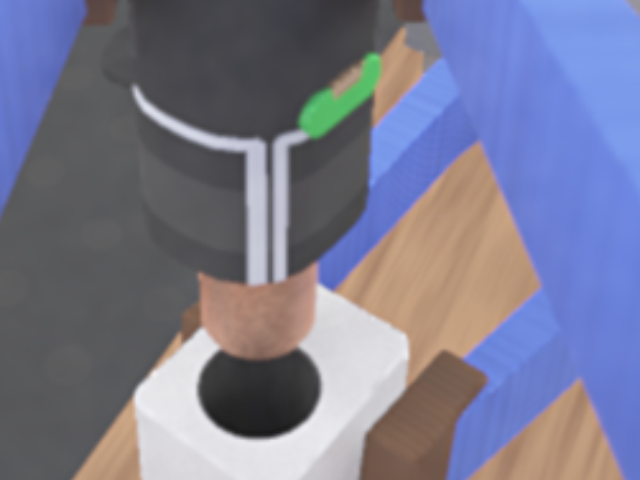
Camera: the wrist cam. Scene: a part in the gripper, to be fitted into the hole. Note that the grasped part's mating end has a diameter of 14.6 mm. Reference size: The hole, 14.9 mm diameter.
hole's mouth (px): (259, 385)
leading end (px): (258, 315)
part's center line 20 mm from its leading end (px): (257, 193)
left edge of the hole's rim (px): (200, 387)
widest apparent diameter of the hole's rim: 118 px
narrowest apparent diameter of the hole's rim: 98 px
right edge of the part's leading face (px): (313, 313)
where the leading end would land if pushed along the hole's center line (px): (259, 352)
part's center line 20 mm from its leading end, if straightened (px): (257, 193)
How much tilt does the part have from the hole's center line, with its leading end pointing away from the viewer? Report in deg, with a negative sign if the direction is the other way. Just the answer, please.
0
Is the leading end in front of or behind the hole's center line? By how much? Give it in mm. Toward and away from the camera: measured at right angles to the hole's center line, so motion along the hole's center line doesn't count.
5 mm behind
